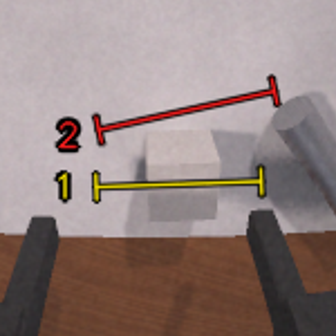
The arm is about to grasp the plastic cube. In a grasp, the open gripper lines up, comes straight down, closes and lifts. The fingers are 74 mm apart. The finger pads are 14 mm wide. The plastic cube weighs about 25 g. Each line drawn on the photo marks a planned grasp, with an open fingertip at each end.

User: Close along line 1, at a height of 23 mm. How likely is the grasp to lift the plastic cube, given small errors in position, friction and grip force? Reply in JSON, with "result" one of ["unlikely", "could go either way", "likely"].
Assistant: {"result": "likely"}
